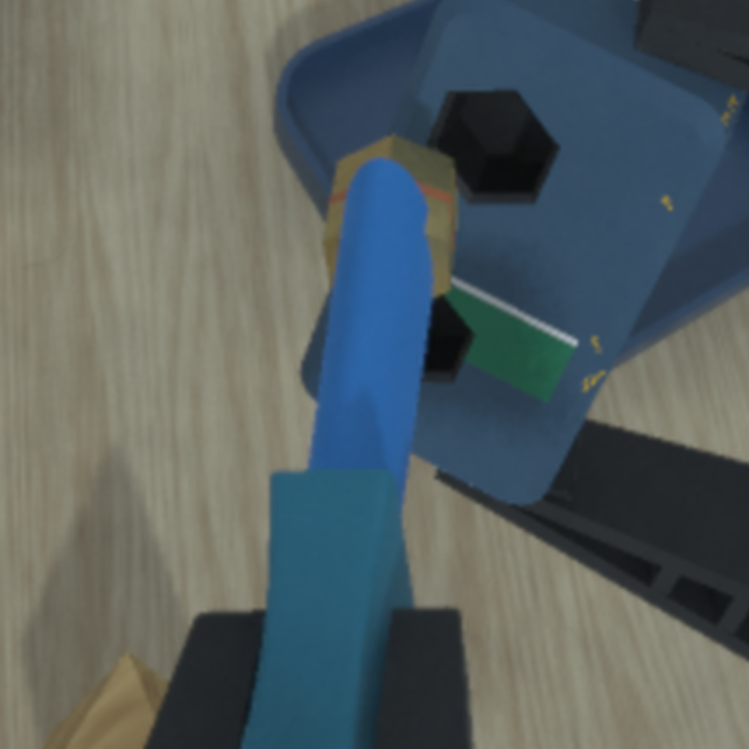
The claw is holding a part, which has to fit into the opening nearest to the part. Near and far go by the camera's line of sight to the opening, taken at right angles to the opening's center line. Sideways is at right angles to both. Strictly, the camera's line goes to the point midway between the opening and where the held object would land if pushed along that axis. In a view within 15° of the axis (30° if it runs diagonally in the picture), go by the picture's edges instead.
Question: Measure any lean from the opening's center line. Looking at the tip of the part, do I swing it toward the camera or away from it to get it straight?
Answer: Away
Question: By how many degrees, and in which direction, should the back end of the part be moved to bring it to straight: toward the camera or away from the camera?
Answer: 3°, toward the camera
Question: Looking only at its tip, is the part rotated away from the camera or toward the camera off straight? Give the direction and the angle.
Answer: Toward the camera, 3°
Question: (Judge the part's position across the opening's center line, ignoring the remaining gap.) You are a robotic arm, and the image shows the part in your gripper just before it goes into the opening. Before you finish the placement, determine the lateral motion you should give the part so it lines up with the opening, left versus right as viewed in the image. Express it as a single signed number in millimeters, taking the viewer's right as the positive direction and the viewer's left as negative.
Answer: +4.7 mm
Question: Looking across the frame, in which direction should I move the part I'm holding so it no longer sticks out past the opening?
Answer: To the right.
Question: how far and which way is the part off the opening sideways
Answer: 4.7 mm left
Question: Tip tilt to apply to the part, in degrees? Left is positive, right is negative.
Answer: -21°
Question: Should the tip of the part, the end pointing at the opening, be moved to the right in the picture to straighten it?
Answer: Yes
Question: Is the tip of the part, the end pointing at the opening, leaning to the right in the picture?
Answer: No
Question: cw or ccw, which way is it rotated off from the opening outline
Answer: ccw
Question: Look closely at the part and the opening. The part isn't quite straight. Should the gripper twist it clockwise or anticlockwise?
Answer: clockwise
